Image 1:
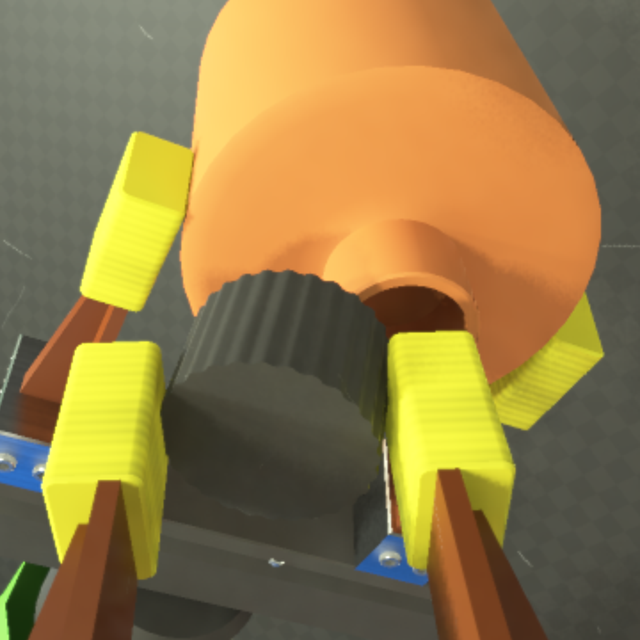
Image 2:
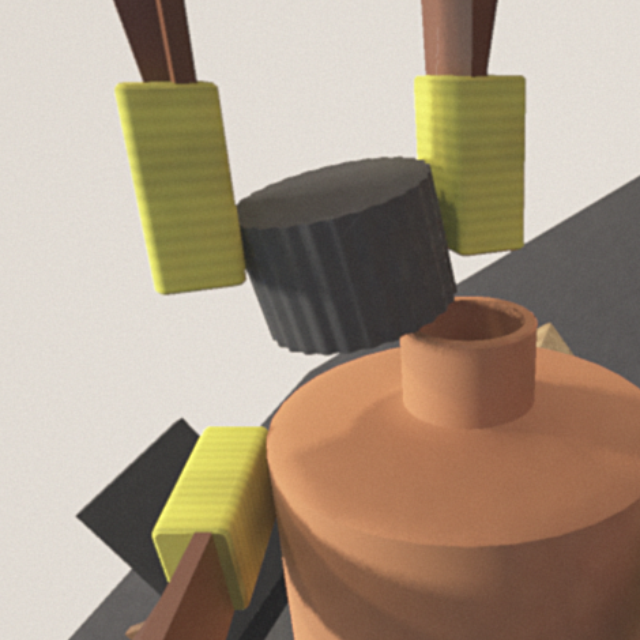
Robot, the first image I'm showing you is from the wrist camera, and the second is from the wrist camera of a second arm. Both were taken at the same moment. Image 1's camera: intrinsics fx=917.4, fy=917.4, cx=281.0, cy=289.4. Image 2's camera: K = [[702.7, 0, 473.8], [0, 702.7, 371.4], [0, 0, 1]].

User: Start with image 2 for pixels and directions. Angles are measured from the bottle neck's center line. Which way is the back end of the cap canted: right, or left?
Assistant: It's canted left.
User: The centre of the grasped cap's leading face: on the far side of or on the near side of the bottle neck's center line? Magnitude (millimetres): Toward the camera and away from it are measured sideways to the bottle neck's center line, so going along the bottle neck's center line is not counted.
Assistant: 4.3 mm to the near side
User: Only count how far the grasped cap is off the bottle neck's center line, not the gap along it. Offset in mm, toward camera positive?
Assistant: 4.3 mm
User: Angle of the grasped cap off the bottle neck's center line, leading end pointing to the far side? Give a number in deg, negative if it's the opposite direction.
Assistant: 5
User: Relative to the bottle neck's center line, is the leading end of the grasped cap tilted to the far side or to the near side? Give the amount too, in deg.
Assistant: 5 degrees to the far side
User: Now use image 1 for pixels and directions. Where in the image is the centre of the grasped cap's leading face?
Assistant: (291, 351)
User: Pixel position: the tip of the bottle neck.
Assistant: (404, 335)
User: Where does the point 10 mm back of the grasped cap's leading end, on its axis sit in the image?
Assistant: (278, 402)
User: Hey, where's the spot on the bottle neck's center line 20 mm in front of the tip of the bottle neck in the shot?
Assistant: (426, 437)
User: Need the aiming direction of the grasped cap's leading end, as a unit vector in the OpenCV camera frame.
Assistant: [0.18, -0.60, 0.78]
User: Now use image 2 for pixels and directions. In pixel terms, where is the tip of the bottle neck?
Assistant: (468, 318)
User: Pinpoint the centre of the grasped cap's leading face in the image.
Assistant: (364, 306)
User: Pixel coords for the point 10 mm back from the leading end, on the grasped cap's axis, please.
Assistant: (345, 243)
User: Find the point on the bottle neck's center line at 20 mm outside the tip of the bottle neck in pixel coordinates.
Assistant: (468, 190)
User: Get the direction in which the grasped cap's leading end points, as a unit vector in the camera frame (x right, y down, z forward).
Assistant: [0.18, 0.84, 0.51]
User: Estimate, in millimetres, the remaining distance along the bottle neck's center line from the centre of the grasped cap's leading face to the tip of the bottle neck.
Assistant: 4.1 mm
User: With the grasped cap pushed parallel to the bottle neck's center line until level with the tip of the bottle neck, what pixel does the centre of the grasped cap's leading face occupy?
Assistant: (366, 332)
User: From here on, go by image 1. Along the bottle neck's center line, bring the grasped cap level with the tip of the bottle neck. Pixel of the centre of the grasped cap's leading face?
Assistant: (290, 332)
